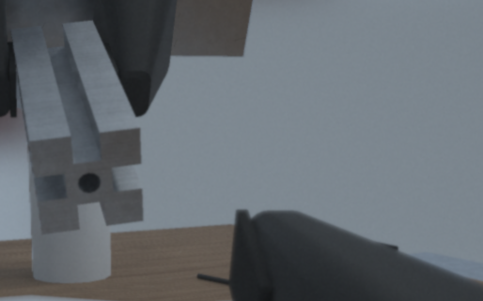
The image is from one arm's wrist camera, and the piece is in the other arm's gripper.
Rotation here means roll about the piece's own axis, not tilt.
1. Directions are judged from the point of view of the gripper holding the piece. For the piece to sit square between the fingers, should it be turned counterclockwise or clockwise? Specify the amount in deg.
7° counterclockwise
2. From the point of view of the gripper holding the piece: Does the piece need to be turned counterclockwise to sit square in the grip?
Yes
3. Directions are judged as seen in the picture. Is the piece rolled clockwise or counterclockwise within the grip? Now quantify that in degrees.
7° counterclockwise
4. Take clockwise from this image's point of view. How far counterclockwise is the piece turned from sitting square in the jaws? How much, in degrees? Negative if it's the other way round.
7
